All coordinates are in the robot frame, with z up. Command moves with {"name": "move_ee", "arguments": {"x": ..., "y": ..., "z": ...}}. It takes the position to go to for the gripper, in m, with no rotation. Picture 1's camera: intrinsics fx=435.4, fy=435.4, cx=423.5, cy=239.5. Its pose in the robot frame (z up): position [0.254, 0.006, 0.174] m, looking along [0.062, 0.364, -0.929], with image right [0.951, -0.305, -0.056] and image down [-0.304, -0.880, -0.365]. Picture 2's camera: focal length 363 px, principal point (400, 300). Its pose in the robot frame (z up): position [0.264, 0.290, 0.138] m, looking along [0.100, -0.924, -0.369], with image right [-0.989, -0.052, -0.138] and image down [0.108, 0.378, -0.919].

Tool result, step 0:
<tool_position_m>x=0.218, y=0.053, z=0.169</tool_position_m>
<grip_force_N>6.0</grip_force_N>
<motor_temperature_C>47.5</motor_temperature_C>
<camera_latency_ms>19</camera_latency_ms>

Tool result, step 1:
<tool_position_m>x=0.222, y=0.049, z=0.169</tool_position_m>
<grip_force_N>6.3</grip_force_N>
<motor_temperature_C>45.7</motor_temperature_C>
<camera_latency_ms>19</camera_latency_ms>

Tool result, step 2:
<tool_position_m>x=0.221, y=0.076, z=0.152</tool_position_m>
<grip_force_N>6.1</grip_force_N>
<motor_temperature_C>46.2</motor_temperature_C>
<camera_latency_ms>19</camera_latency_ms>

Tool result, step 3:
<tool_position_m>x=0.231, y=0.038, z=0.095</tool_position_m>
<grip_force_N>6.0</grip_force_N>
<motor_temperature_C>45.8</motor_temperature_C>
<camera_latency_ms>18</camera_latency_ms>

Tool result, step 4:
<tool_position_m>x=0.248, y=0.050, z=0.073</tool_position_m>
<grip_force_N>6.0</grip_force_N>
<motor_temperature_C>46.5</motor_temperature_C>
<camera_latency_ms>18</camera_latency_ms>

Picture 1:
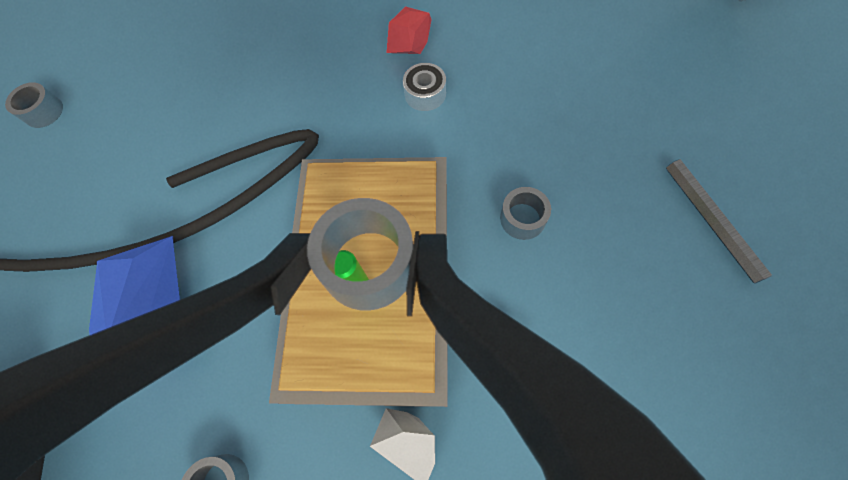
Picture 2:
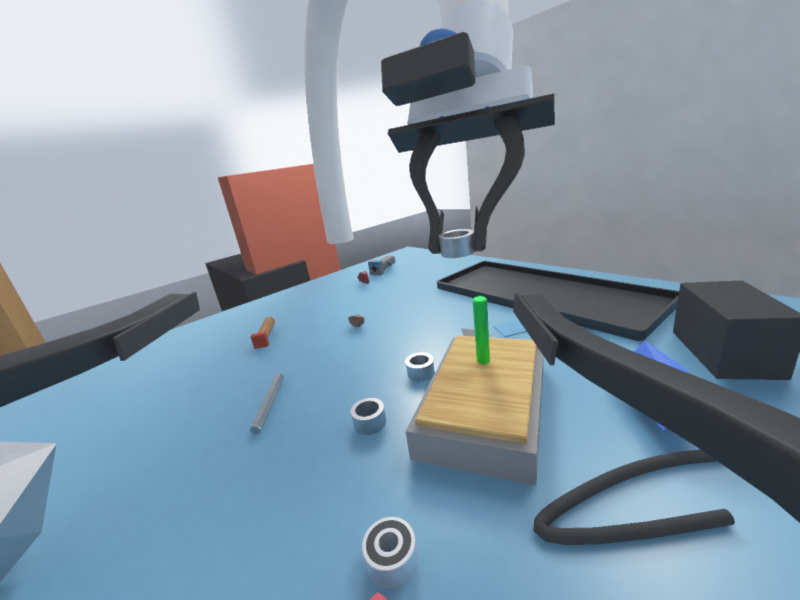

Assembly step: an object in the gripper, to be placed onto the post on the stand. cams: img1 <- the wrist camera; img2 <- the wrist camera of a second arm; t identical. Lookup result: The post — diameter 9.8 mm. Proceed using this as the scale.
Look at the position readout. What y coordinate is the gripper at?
0.050
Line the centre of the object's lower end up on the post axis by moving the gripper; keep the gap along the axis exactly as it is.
{"name": "move_ee", "arguments": {"x": 0.237, "y": 0.065, "z": 0.073}}
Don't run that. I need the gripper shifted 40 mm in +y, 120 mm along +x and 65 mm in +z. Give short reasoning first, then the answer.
Now at x=0.248, y=0.050, z=0.073
Move by x=0.120, y=0.040, z=0.065
x: 0.248 + 0.120 = 0.368
y: 0.050 + 0.040 = 0.090
z: 0.073 + 0.065 = 0.138
So: {"name": "move_ee", "arguments": {"x": 0.368, "y": 0.090, "z": 0.138}}
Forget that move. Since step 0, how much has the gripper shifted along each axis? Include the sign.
x=0.030, y=-0.003, z=-0.096
